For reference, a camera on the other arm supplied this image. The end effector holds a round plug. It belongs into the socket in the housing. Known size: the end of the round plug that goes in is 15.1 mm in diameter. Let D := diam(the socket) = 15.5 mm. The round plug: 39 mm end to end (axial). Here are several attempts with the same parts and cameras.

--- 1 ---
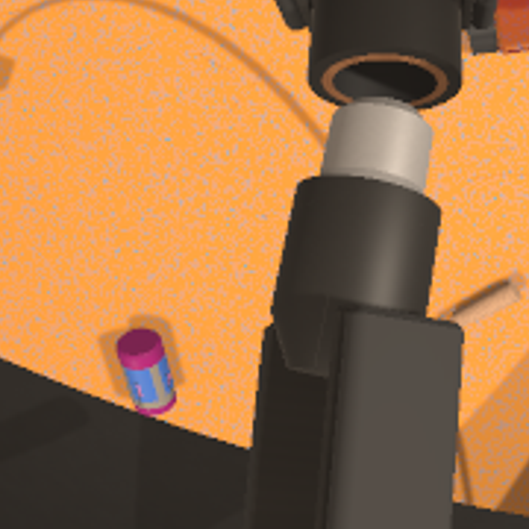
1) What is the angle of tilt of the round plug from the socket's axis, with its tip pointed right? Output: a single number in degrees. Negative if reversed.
+9
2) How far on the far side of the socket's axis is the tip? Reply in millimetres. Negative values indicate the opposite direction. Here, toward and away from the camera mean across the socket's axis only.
+2
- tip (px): [385, 113]

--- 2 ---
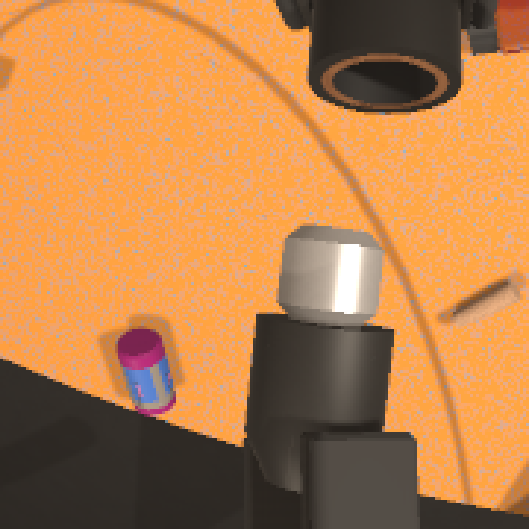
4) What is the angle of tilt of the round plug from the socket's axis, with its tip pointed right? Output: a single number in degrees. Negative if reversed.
+5
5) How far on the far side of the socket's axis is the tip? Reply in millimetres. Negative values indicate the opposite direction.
+10
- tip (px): [336, 229]

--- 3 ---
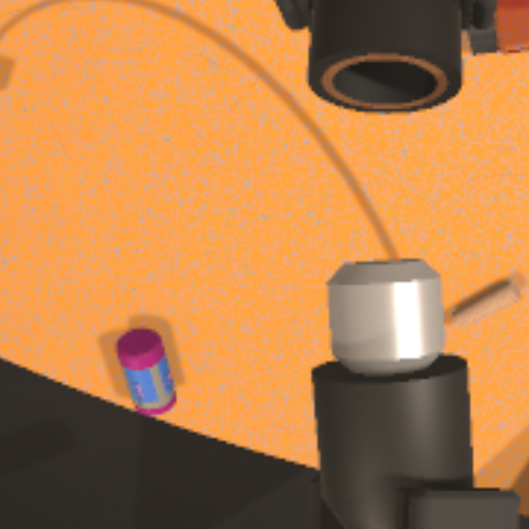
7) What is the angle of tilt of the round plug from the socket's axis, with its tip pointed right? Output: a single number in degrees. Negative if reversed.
-4
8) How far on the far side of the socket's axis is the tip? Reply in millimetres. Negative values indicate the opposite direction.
-2
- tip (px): [382, 262]

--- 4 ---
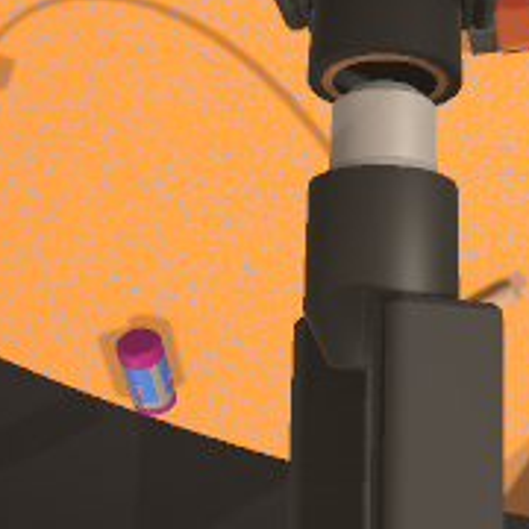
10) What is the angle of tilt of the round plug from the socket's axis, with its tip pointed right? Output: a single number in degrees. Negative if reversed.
0
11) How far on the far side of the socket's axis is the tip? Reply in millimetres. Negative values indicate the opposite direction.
0
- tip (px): [384, 96]

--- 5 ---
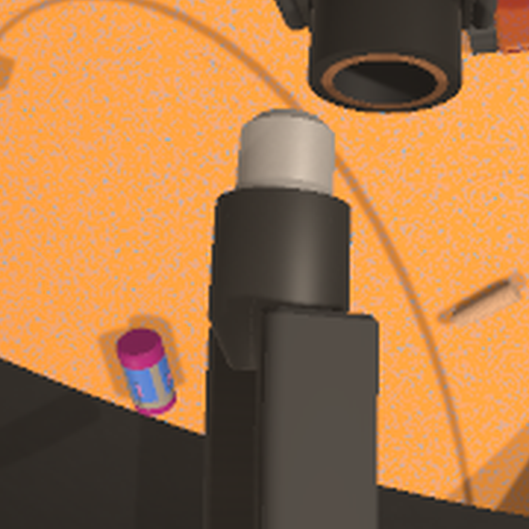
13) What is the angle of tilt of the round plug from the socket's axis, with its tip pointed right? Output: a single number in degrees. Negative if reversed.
0
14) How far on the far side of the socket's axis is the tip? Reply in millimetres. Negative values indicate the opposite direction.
+11
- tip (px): [288, 121]

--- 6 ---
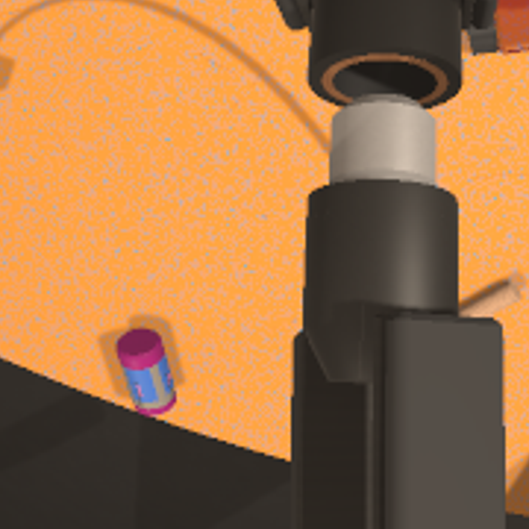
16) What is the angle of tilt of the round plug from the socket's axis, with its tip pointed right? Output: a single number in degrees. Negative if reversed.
0
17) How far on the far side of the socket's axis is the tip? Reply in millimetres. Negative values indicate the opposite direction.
0
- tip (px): [384, 108]

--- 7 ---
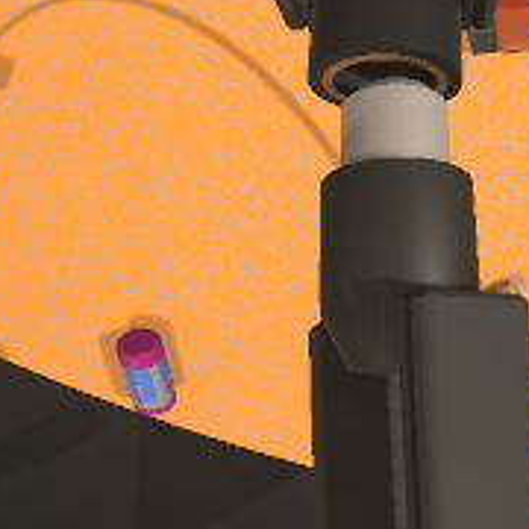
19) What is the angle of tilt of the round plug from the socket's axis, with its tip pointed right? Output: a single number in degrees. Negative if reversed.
-2
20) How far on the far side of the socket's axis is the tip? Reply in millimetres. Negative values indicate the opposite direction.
-1
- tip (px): [394, 95]

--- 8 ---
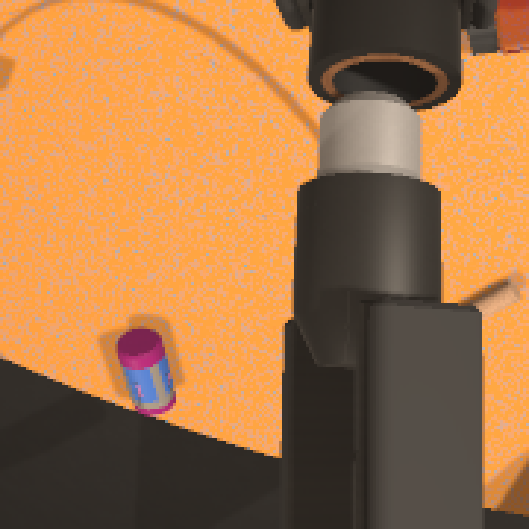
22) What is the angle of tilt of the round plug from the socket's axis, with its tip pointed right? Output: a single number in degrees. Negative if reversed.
0
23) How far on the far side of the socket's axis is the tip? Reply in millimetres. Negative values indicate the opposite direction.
+4
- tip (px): [371, 106]
